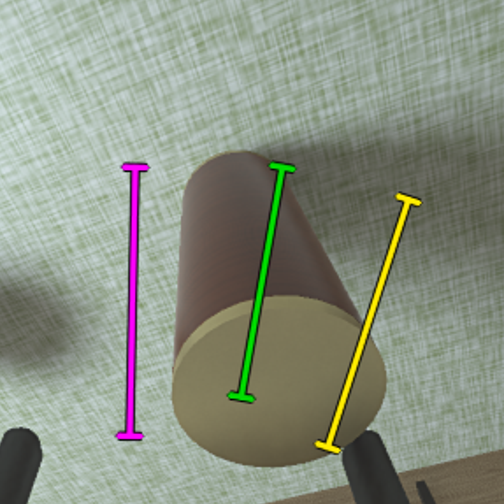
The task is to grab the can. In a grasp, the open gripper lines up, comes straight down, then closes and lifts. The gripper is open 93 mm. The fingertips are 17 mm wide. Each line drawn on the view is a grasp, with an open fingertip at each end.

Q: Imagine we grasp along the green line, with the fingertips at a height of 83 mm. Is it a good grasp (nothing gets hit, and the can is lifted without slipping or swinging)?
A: Yes.
